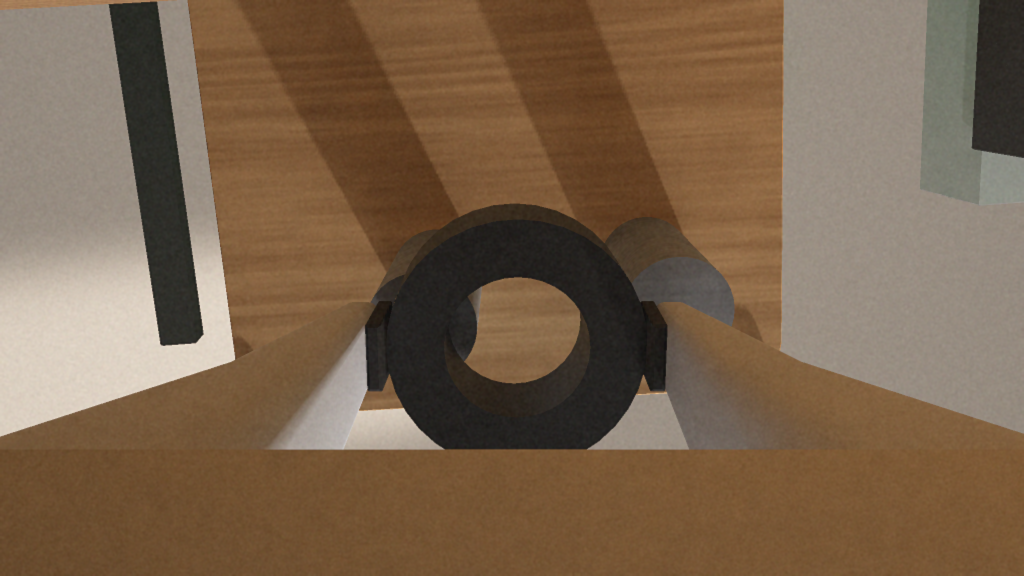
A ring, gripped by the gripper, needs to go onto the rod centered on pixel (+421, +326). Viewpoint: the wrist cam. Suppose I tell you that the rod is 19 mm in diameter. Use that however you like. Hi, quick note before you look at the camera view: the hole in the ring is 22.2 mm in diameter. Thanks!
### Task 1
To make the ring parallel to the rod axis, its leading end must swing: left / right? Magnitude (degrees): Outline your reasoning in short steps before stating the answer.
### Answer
Leading end at [514, 320]
10 mm back along its center line: [516, 337]
If it were straight, that would be at [514, 337]
The difference has a component of 1.4 px right
At about 6.33 px/mm, that's 1.4 / 6.33 = 0.2 mm
Its back end leans asin(0.2 / 10) = 1° that way, so its leading end points left
=> 1 degree right
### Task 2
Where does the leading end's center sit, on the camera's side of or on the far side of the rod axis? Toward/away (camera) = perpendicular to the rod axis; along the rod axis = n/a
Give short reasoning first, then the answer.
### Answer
Leading end at [514, 320], rod at [421, 326]
Gap along the axis ≈ 1.8 mm
Pushed straight on, it lands at [514, 317]
Its miss has a component of 22.3 px towards the camera
Scale that way ≈ 5.67 px/mm
Offset = 22.3 / 5.67 = 3.9 mm
=> Camera's side
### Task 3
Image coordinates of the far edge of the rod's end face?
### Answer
[414, 379]
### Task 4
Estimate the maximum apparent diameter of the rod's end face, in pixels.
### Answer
112
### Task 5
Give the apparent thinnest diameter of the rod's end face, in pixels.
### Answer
106
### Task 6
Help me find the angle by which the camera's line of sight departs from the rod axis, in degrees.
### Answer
17
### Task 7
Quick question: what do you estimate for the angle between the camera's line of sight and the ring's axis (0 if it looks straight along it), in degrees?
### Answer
16
